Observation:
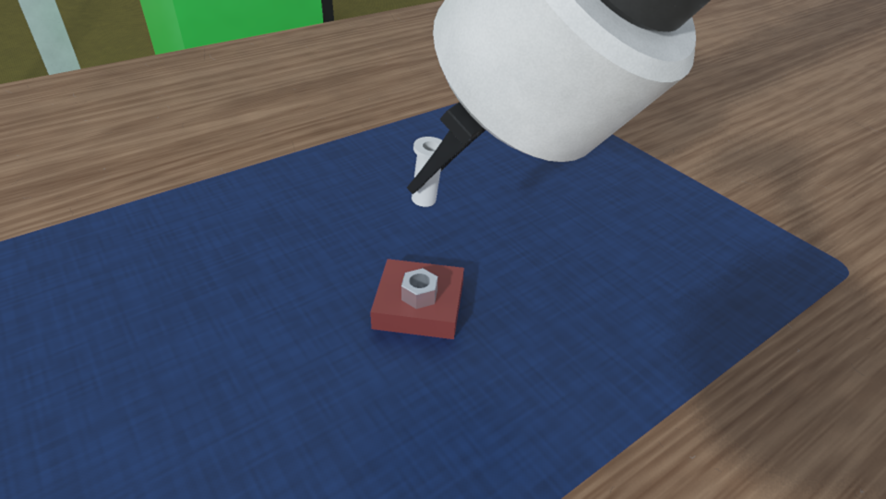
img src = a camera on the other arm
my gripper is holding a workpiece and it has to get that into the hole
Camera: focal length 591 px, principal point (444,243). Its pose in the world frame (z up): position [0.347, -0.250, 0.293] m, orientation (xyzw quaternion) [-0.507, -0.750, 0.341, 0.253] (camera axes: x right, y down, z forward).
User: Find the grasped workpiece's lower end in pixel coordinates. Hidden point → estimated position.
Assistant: (423,198)
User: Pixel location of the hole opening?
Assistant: (419,280)
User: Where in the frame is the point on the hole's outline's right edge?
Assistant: (430,280)
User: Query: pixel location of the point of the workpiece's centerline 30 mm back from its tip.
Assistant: (431,148)
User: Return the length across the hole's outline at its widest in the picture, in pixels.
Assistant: 21 px
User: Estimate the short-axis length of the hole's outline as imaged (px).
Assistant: 15 px
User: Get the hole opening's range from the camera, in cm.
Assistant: 34.7 cm
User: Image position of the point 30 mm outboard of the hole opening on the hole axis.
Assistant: (420,241)
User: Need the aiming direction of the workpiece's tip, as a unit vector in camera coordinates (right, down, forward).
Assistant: [-0.14, 0.74, 0.66]
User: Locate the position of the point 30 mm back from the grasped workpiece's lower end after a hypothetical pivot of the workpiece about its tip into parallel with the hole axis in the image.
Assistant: (424,147)
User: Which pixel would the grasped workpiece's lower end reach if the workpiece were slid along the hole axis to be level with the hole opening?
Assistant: (422,290)
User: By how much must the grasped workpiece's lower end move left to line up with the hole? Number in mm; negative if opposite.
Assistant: +2
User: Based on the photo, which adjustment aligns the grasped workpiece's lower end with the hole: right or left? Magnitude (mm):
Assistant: Left, 2 mm
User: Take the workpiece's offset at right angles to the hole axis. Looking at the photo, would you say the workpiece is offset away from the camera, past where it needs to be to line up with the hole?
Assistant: No
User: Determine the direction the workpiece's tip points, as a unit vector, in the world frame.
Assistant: [0.01, -0.11, -0.99]
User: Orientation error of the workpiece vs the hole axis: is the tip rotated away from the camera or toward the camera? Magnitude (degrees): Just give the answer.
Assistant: Away, 2 degrees
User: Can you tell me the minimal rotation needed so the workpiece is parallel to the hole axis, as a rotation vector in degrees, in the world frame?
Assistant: [6, 1, 0]
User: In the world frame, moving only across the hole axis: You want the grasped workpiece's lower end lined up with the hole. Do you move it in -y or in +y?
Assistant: -y
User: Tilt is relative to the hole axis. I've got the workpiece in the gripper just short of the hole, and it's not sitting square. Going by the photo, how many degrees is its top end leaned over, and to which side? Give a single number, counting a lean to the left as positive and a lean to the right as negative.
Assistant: -6°
